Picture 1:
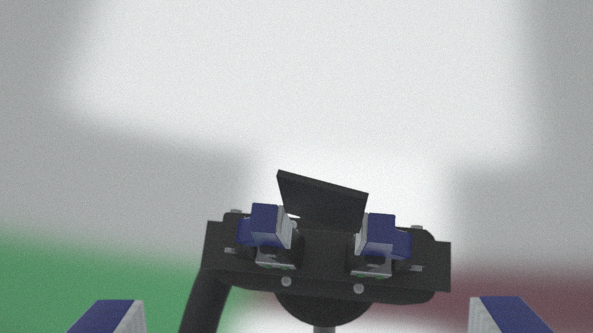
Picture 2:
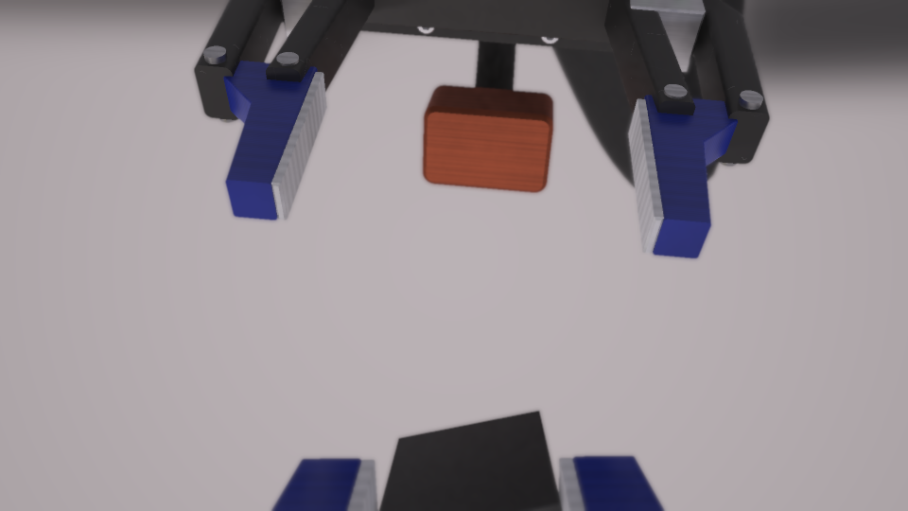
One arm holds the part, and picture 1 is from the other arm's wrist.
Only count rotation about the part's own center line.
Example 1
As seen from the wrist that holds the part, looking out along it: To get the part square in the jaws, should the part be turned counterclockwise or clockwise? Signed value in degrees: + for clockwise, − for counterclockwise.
11

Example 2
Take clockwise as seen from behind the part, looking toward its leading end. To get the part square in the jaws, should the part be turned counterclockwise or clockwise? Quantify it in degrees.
11° clockwise

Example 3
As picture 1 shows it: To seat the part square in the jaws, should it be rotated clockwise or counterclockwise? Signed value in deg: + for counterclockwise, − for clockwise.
11

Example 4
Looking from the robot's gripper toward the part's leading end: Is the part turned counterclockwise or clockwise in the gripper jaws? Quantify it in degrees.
11° counterclockwise
